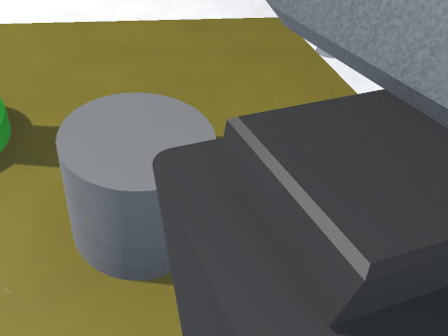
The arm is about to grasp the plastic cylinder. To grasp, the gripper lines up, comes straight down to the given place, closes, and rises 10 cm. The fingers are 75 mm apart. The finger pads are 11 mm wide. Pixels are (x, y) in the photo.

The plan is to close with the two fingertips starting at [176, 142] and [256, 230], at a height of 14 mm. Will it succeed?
No.
